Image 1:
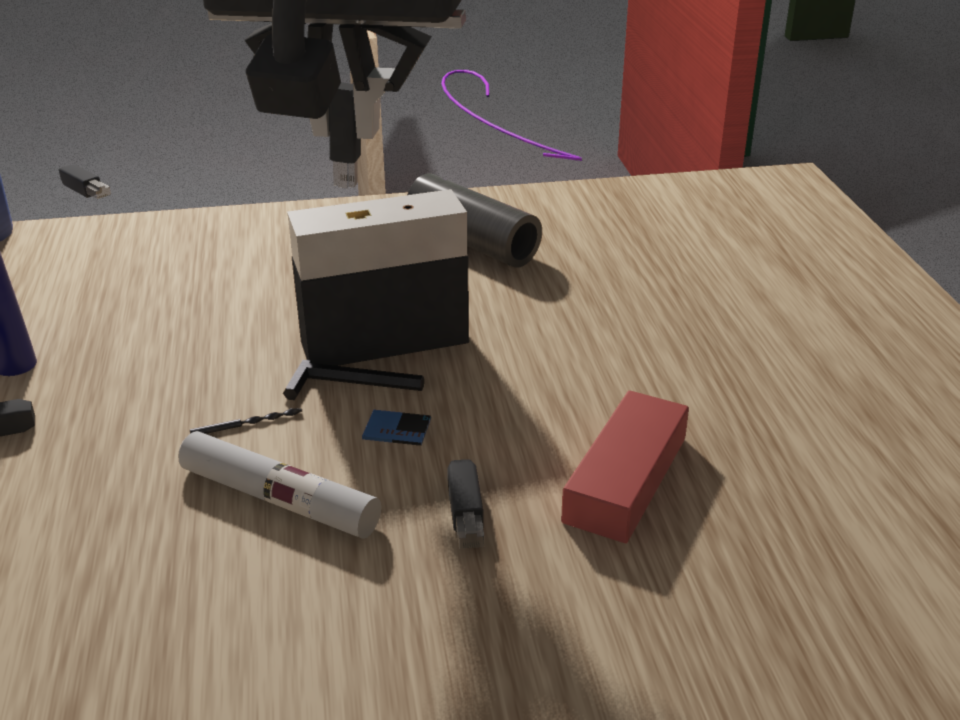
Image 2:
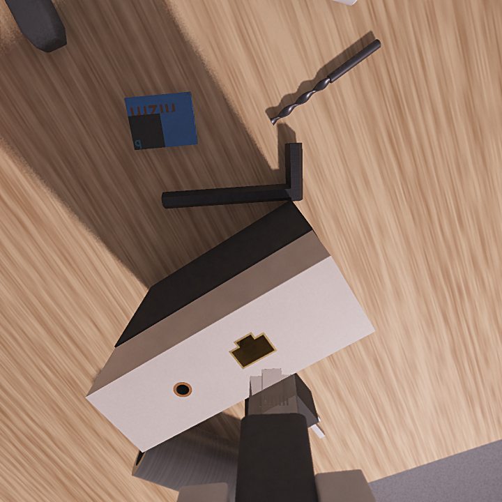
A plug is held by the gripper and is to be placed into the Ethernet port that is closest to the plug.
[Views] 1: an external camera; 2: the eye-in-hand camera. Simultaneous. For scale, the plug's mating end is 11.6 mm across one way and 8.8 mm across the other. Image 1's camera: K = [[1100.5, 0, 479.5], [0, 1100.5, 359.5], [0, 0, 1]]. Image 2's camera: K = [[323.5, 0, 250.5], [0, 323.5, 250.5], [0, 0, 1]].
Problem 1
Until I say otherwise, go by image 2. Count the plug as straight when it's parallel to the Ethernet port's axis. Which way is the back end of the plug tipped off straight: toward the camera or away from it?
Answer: The back end is tipped away from the camera.
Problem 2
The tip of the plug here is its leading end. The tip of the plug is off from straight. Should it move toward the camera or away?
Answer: away
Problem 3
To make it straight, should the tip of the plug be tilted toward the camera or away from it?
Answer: The tip should be tilted 2.0° away from the camera.
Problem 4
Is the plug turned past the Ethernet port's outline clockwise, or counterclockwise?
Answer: clockwise
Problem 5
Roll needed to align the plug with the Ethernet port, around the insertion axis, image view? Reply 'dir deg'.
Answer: ccw 27.5
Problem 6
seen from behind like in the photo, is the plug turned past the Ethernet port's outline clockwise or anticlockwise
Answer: clockwise
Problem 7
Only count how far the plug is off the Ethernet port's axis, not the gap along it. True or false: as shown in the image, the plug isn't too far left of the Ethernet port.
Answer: True
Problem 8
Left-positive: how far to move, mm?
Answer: 5.0 mm
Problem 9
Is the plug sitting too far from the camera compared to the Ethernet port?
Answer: No
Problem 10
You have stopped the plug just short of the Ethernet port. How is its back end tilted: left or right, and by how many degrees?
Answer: Left, 3.4°
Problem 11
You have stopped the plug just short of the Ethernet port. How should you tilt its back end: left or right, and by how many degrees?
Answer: Right, 3.4°
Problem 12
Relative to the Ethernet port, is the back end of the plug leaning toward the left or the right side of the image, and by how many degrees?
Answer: Toward the left side, 3.4 degrees
